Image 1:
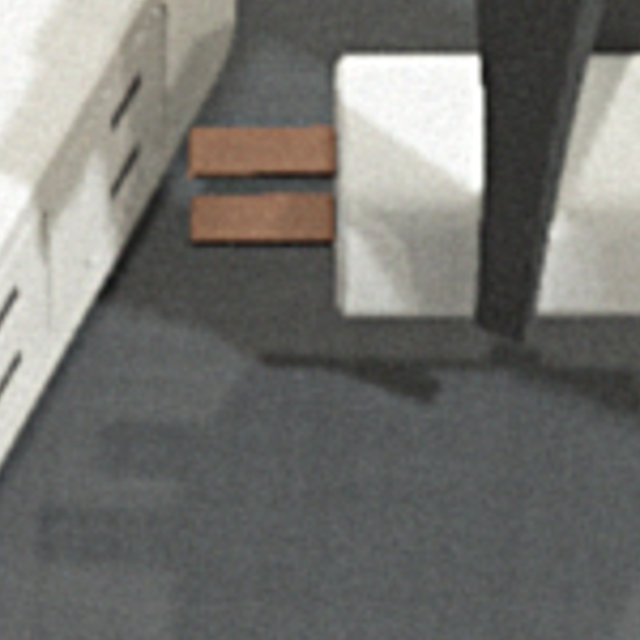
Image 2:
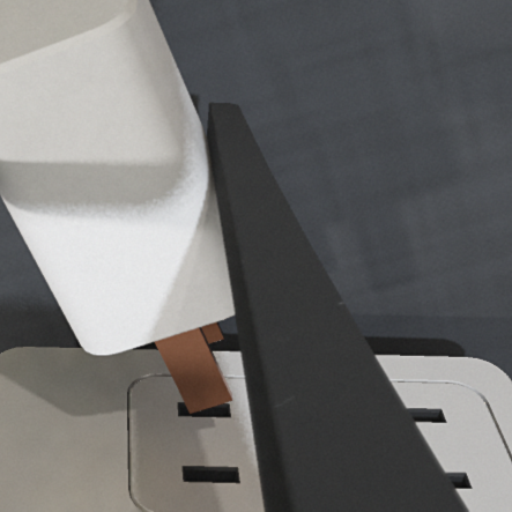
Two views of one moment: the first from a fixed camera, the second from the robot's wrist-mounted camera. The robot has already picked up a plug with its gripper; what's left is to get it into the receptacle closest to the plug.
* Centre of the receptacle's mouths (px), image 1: (125, 137)
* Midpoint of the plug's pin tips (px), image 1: (188, 188)
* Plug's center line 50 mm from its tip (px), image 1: (629, 185)
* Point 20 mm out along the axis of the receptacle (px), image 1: (288, 196)
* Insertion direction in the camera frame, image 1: [-0.92, -0.33, 0.23]
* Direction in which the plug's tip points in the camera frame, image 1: [-1.00, 0.01, 0.02]
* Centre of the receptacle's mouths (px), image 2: (207, 441)
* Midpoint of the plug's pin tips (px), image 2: (207, 373)
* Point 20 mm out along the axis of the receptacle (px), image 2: (216, 327)
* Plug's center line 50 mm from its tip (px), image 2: (72, 89)
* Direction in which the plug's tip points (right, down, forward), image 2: [0.38, 0.83, 0.42]
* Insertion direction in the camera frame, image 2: [-0.02, 0.91, 0.42]
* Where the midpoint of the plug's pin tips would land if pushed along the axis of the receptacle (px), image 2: (204, 416)
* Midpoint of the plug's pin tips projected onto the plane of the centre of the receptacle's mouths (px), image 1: (124, 164)

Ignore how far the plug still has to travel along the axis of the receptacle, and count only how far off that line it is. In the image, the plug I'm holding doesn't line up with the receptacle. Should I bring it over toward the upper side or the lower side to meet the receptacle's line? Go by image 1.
upper

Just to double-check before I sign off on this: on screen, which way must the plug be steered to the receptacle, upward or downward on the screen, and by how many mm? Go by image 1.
Upward, 2.9 mm

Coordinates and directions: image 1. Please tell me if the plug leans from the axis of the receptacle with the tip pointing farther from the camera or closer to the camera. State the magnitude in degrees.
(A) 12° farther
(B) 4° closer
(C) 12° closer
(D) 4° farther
C

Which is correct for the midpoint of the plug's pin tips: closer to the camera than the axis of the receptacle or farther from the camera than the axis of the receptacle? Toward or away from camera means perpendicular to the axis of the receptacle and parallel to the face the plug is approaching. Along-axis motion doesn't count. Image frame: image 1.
Farther

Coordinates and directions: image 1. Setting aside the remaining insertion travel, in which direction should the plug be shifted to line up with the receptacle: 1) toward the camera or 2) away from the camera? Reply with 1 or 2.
1
